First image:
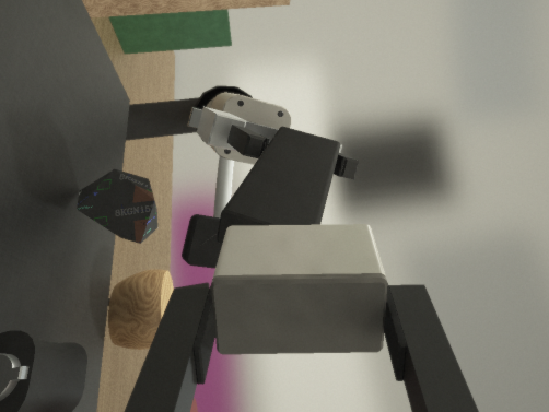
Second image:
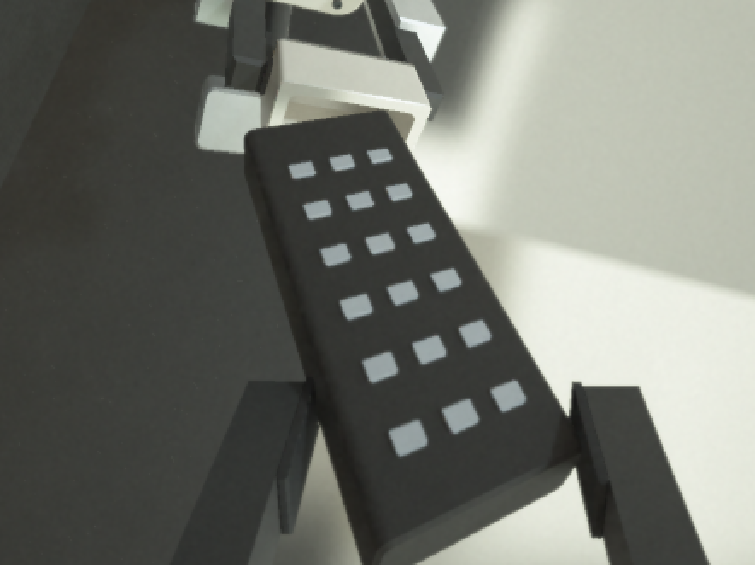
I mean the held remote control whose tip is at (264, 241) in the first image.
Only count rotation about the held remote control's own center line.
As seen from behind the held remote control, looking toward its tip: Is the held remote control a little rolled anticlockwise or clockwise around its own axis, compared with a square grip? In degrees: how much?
11 deg clockwise
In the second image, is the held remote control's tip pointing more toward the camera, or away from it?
away
